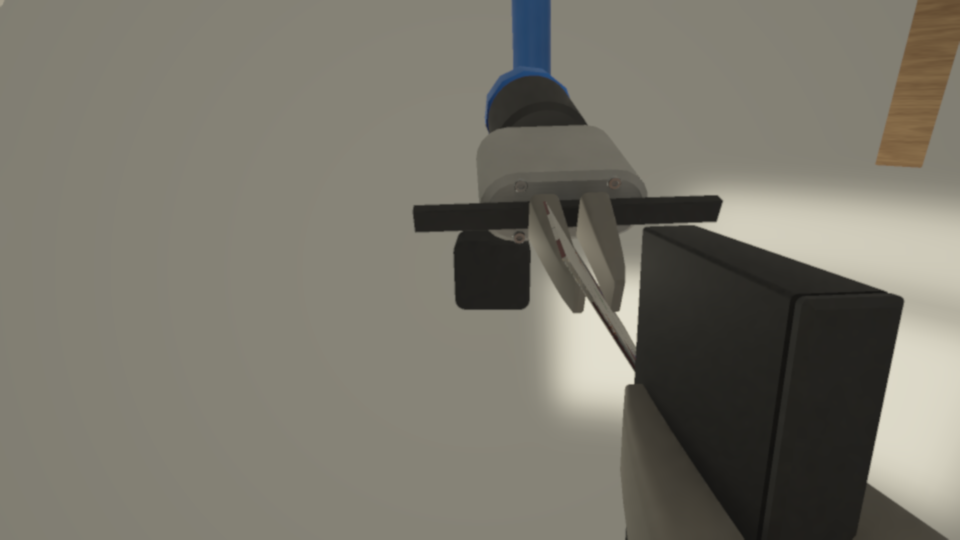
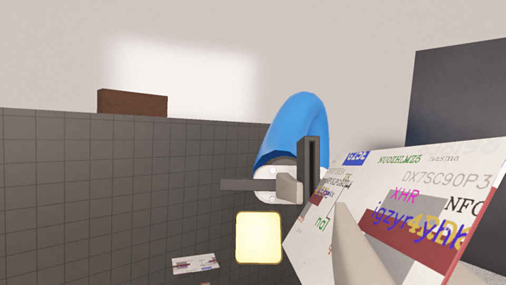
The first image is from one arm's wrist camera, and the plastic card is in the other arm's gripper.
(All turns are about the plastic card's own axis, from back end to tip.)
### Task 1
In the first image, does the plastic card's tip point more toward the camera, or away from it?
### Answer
toward
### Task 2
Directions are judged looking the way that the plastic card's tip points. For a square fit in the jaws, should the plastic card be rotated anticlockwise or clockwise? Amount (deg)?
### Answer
anticlockwise, 32 deg
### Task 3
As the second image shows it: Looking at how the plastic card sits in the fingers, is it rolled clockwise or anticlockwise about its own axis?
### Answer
clockwise
